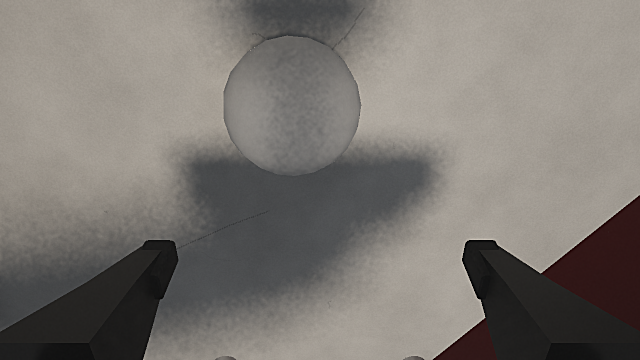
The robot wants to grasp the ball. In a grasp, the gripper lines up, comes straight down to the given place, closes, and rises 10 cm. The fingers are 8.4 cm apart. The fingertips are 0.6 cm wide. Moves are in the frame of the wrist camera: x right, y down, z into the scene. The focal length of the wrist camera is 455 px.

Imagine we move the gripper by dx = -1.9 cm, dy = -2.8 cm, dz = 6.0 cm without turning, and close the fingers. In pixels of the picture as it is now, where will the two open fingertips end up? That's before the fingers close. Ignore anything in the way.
(175, 162) and (373, 162)

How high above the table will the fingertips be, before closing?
4.1 cm

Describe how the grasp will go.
It slips out as the fingers close.
